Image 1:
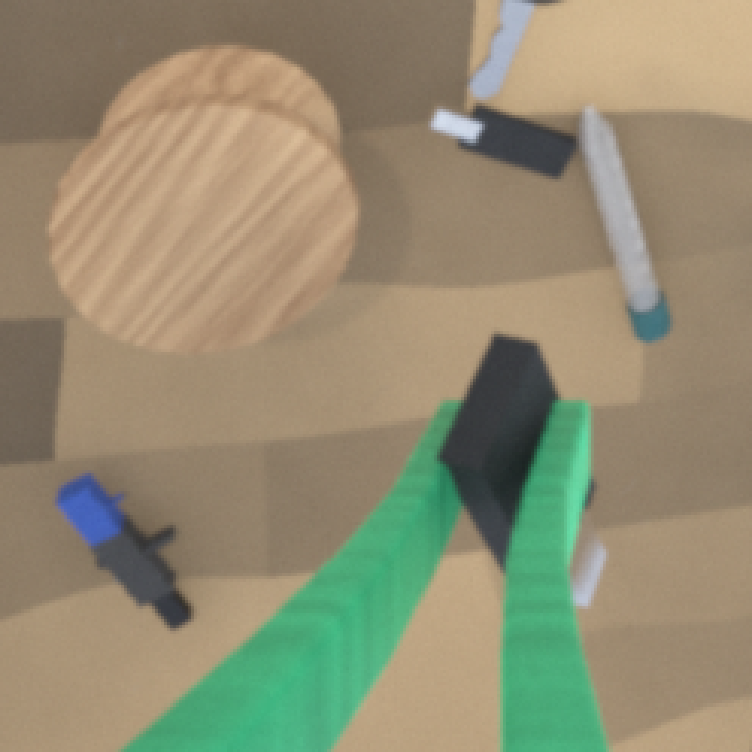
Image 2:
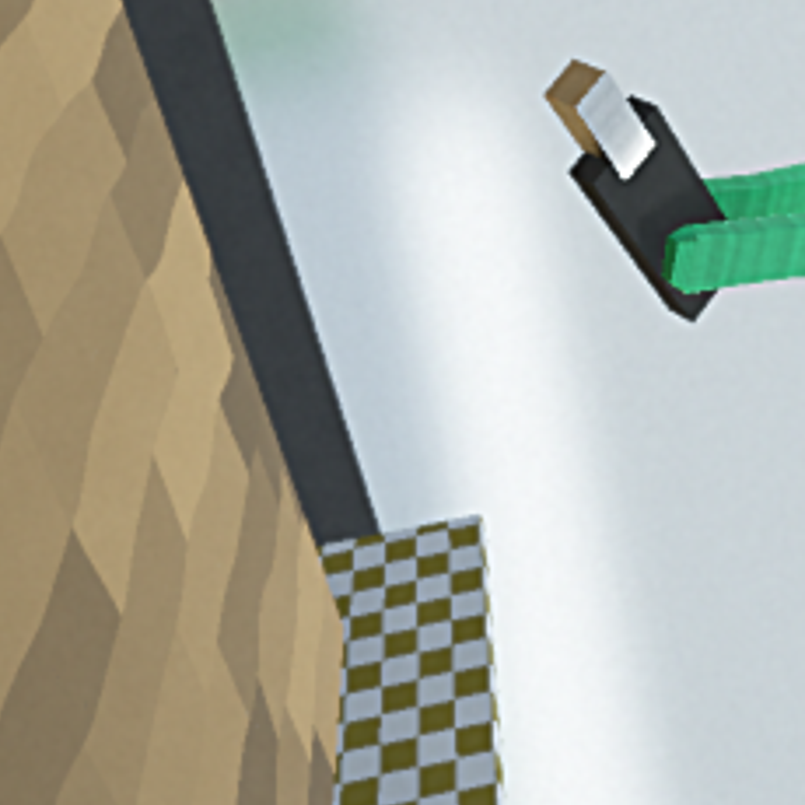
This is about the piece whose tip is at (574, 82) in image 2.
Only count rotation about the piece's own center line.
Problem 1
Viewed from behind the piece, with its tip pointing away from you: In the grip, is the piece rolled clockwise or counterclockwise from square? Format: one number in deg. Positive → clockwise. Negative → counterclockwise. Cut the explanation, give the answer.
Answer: 17
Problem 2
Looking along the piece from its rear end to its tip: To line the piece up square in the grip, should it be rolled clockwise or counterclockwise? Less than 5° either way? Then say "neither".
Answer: Counterclockwise
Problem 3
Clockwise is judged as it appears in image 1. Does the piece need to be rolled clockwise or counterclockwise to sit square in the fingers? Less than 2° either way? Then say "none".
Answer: Counterclockwise
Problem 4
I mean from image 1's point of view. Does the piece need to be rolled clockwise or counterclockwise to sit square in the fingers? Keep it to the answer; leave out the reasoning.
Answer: Counterclockwise
